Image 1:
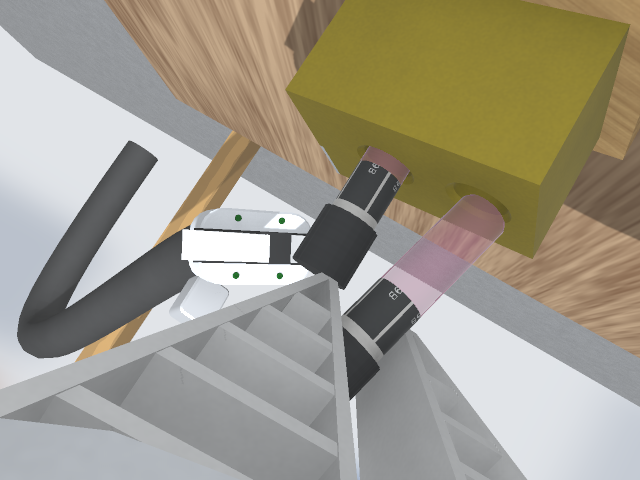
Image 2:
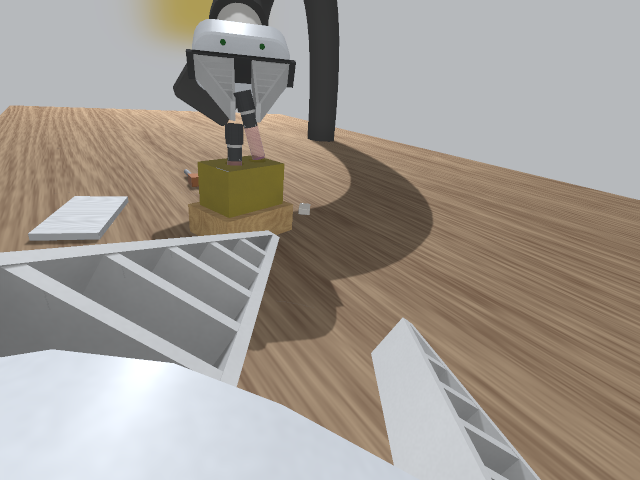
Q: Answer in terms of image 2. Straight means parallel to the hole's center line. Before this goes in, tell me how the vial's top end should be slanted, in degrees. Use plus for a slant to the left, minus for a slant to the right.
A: -15°

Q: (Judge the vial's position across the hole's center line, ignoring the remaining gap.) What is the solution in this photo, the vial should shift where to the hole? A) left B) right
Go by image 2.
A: A

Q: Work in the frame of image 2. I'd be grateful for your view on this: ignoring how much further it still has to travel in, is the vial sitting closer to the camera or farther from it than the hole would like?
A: farther

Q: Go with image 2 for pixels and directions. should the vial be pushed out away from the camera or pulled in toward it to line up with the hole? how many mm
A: pulled in toward the camera, 2.0 mm

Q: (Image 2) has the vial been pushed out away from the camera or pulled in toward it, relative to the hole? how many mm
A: pushed out away from the camera, 2.0 mm
